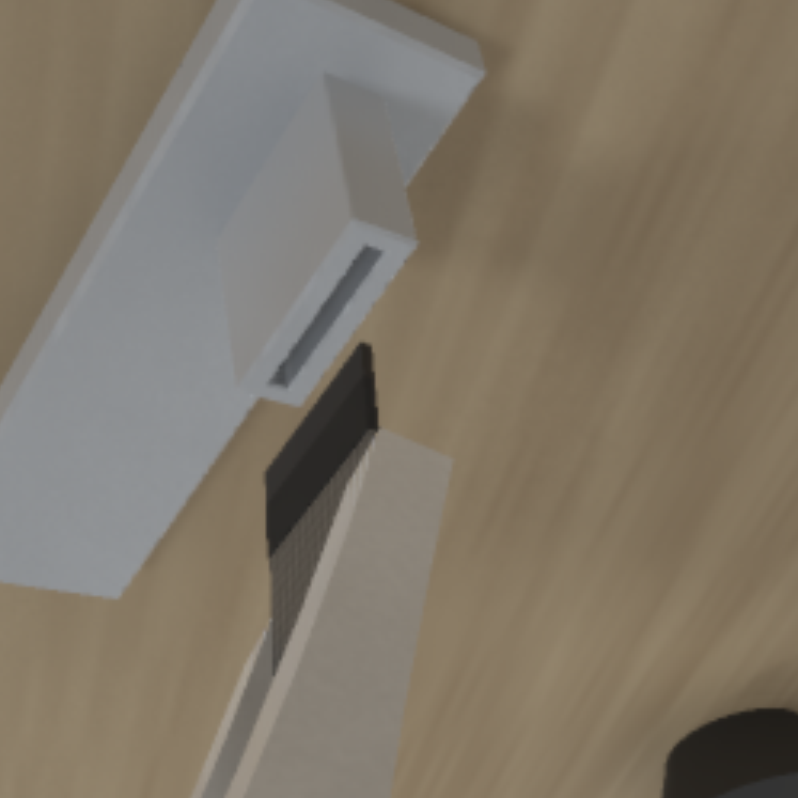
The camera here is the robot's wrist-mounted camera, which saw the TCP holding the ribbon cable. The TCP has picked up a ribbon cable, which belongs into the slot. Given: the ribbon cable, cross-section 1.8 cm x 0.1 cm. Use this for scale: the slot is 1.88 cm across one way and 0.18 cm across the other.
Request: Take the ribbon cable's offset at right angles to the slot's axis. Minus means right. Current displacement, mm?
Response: 2.0 mm
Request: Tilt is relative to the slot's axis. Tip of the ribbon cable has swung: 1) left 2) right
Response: 2
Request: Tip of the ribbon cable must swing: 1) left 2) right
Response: 1
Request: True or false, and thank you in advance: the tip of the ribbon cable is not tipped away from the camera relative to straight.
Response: False
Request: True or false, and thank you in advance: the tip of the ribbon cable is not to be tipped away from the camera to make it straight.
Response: True
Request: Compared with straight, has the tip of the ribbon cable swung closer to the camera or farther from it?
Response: farther
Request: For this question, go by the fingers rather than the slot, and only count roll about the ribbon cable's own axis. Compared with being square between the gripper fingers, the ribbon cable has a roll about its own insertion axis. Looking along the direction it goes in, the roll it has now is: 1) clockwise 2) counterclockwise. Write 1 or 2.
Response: 1
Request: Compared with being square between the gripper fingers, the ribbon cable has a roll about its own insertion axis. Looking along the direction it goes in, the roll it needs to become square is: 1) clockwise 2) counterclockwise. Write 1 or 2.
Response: 2
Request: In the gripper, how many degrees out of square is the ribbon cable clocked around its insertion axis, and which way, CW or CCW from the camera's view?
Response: 7.2° CW
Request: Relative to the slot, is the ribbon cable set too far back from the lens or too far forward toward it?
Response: Too far back from the lens, 0.8 mm.
